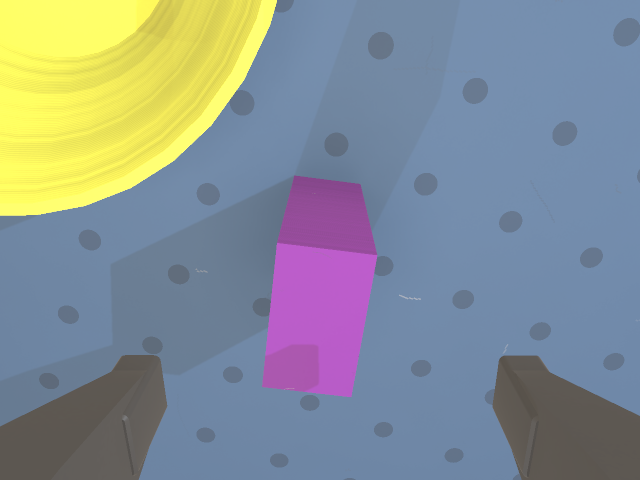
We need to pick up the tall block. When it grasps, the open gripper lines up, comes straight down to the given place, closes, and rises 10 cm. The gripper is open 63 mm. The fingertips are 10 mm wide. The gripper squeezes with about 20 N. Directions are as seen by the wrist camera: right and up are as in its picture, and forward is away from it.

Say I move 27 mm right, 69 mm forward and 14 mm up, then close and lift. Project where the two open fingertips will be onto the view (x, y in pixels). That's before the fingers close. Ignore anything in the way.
[312, 280] and [505, 279]

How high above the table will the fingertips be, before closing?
40 mm

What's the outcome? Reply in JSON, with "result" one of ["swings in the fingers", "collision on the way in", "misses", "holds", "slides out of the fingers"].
{"result": "collision on the way in"}

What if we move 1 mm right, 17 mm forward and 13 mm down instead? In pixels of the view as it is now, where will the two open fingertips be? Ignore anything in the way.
[192, 417] and [473, 418]

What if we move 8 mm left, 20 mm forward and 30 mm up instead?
[157, 229] and [431, 228]
